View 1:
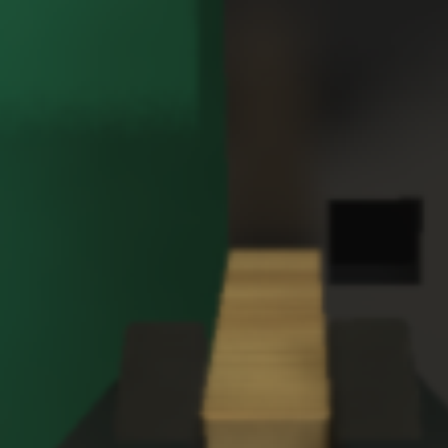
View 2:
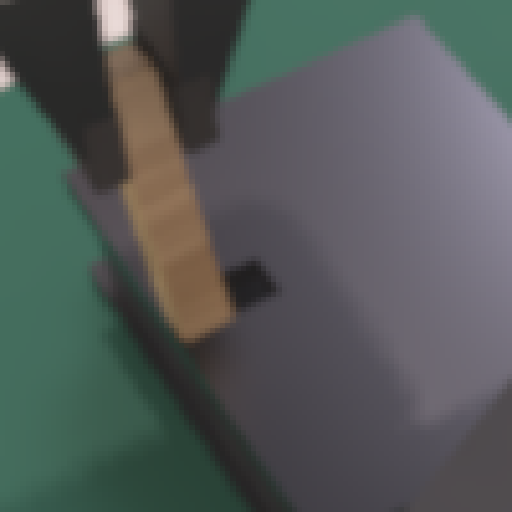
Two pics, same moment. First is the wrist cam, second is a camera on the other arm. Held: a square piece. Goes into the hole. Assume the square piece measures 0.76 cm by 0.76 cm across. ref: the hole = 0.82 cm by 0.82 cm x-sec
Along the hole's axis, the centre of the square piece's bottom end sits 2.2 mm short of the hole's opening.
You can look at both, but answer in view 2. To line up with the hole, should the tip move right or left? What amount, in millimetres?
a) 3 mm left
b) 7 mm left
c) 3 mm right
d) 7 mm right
d
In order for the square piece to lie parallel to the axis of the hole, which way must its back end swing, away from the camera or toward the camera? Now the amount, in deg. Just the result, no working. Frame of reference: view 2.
10° toward
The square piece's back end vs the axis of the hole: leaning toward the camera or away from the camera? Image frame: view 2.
away
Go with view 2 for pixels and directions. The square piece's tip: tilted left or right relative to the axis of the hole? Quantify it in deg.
5° right
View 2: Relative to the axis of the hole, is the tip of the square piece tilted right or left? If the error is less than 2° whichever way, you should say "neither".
right
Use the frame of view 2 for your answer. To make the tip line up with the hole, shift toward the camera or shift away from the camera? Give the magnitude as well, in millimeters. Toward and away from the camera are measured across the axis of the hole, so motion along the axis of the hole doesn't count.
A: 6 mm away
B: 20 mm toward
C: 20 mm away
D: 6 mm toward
A
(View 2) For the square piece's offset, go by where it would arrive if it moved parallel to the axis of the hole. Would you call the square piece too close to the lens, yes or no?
Yes
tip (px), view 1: [274, 292]
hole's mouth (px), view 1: [375, 242]
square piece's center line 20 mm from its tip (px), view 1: [271, 356]
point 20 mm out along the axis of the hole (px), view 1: [392, 346]
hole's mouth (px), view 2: [244, 286]
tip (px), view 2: [199, 318]
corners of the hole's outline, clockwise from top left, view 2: [206, 280], [256, 256], [282, 291], [232, 315]
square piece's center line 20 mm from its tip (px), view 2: [164, 212]
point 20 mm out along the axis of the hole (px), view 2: [226, 194]
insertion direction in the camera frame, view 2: [0.01, 0.67, 0.74]
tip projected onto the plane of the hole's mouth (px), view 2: [202, 327]
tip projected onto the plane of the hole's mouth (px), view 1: [274, 281]
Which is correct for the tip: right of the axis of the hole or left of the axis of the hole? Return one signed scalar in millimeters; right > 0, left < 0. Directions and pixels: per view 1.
-9
